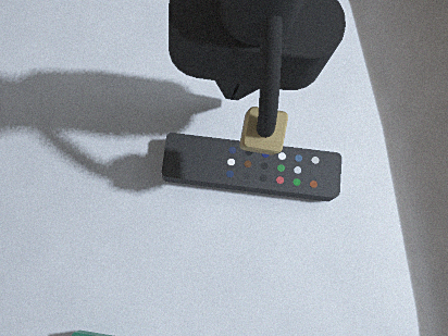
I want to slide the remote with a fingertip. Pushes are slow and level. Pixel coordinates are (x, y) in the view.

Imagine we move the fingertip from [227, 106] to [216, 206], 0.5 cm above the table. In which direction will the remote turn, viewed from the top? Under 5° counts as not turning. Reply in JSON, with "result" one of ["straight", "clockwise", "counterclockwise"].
{"result": "counterclockwise"}
